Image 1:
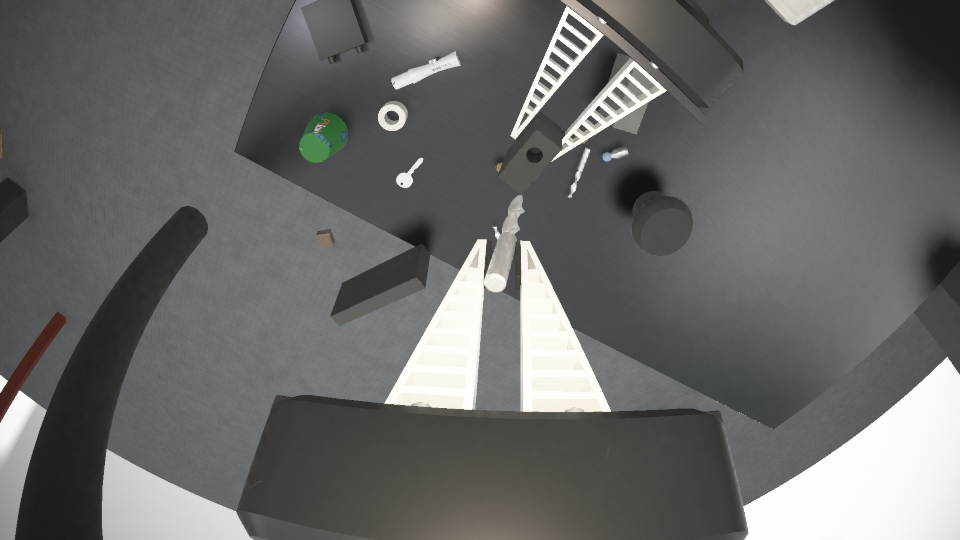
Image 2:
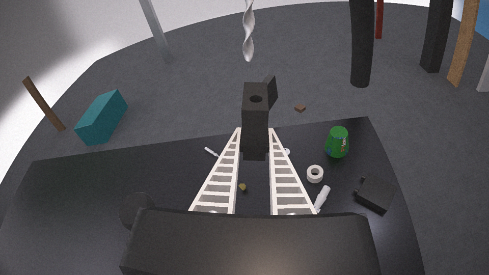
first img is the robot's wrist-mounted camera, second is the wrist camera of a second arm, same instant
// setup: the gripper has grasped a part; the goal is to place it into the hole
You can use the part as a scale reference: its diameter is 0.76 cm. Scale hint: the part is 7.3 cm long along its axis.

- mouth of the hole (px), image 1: (534, 155)
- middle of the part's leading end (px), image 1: (518, 201)
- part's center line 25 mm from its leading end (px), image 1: (512, 223)
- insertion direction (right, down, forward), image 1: [0.17, -0.54, 0.83]
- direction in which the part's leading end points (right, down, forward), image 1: [0.19, -0.52, 0.83]
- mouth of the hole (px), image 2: (256, 98)
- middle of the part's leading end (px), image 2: (247, 59)
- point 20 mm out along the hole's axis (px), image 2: (256, 71)
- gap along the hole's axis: 19.5 mm
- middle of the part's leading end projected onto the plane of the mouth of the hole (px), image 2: (248, 84)
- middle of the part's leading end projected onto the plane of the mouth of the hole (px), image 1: (521, 187)

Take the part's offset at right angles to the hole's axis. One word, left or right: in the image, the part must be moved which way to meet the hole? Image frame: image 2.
right

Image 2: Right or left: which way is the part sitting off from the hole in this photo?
left

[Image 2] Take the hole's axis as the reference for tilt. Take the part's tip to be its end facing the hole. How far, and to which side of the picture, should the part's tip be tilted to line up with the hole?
2° to the right

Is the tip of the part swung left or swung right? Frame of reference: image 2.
It's swung left.

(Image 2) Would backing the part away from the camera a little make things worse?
Yes
